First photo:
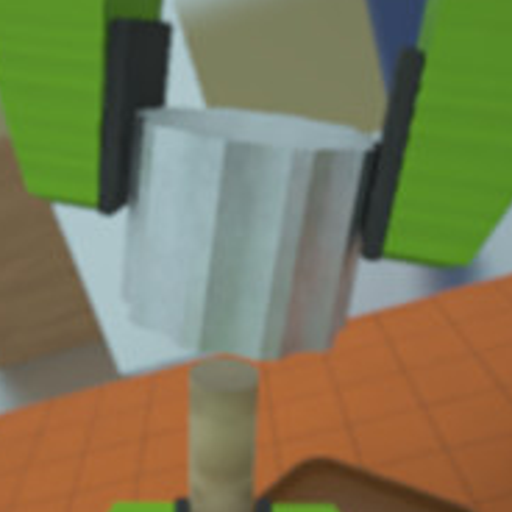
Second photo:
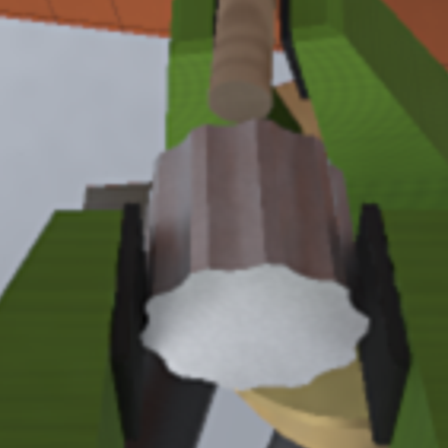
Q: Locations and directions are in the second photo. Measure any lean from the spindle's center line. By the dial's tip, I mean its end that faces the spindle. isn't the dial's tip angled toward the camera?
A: no
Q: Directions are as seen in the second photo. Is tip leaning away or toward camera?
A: away
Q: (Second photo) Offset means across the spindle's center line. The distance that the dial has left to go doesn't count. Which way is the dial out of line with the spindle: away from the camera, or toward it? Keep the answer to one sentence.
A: It is out of line away from the camera.
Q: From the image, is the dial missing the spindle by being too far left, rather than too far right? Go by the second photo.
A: No
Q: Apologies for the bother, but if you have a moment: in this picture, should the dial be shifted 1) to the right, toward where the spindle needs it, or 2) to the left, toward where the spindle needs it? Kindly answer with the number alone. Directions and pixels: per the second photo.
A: 2
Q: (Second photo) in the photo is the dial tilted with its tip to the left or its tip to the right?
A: left
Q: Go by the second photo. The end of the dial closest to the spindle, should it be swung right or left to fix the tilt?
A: It should be swung right.
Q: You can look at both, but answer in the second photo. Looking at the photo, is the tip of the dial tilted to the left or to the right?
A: To the left.
